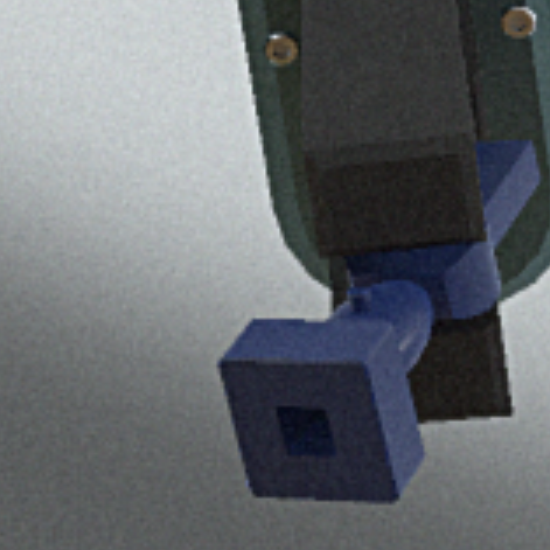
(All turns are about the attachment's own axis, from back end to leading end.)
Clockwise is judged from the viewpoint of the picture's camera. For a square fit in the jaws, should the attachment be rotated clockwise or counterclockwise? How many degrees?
Clockwise, 4°
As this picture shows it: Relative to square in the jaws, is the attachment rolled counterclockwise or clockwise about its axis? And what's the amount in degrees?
Counterclockwise, 4°
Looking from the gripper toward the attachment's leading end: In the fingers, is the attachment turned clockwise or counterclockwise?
Clockwise
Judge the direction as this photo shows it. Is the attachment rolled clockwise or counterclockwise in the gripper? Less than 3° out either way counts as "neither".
Counterclockwise
